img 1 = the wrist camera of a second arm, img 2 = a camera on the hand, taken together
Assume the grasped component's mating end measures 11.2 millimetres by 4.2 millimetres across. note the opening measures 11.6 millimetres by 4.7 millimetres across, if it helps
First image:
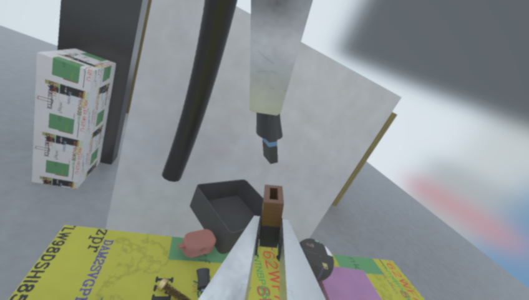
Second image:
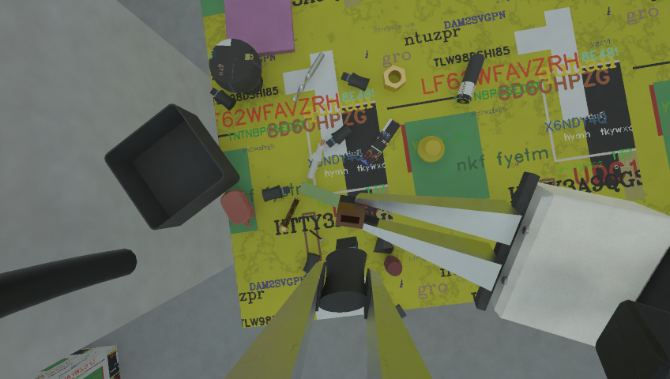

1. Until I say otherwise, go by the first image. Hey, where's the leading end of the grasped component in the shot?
[270, 159]

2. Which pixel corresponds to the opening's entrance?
[273, 193]

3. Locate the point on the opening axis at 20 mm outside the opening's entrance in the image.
[277, 161]

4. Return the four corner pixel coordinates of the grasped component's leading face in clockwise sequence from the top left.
[263, 156], [270, 154], [277, 162], [270, 164]

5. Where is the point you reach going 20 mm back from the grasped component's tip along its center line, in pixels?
[268, 122]

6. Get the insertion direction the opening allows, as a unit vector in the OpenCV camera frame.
[-0.09, 0.92, 0.38]

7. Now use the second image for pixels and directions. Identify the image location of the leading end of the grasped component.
[347, 240]

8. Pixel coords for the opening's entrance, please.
[350, 219]

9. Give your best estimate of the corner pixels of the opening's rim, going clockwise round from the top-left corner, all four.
[341, 214], [359, 217], [358, 224], [340, 221]

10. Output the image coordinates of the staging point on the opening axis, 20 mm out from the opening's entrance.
[348, 233]

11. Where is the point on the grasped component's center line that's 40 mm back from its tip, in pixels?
[343, 296]

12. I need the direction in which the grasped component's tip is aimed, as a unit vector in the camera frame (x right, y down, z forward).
[0.09, -0.43, 0.90]

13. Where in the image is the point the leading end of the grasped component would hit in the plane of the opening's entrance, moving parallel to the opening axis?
[349, 225]

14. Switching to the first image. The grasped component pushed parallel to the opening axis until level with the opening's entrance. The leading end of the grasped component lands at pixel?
[266, 192]

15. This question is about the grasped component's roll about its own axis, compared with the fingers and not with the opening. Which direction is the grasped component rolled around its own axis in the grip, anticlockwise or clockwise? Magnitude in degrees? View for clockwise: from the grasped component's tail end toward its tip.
anticlockwise, 20°

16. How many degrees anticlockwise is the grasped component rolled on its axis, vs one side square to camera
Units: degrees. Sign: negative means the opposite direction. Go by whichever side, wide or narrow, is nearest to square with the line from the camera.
+18

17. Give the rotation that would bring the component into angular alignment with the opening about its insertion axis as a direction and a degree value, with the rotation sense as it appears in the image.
clockwise 20 deg

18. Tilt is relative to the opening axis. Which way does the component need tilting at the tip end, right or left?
Left

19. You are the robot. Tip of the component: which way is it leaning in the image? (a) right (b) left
a
